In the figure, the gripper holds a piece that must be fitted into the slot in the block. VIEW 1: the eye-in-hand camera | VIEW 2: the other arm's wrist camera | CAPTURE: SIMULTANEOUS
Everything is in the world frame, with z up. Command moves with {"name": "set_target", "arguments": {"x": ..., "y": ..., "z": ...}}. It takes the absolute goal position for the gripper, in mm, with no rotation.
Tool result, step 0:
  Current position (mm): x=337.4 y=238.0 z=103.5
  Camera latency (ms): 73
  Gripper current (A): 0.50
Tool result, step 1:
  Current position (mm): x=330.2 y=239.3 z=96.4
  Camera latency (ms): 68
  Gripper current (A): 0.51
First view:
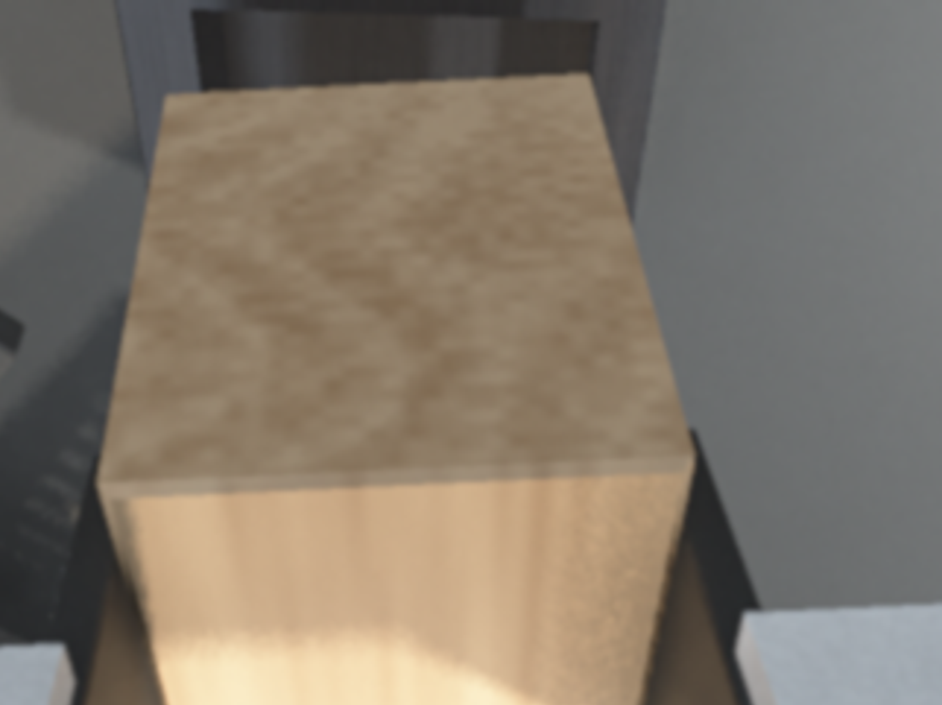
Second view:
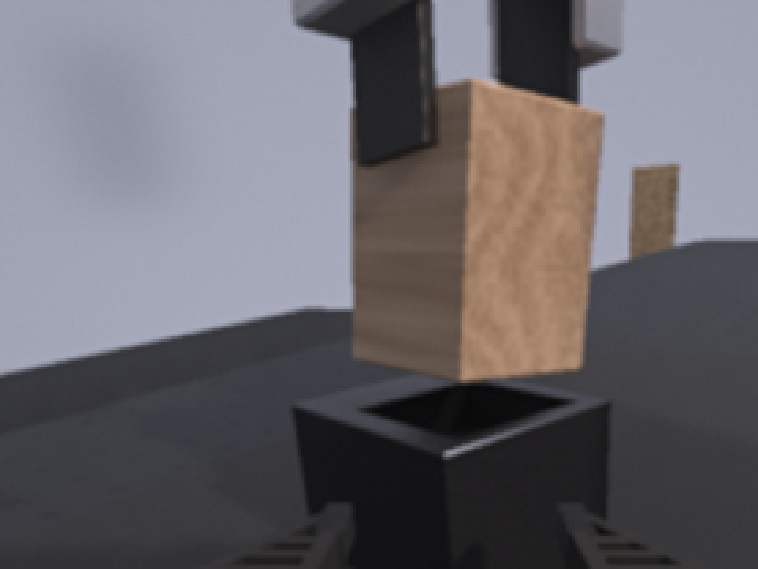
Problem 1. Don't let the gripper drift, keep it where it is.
{"name": "set_target", "arguments": {"x": 330.2, "y": 239.3, "z": 96.4}}

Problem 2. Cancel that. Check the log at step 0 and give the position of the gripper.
x=337.4 y=238.0 z=103.5
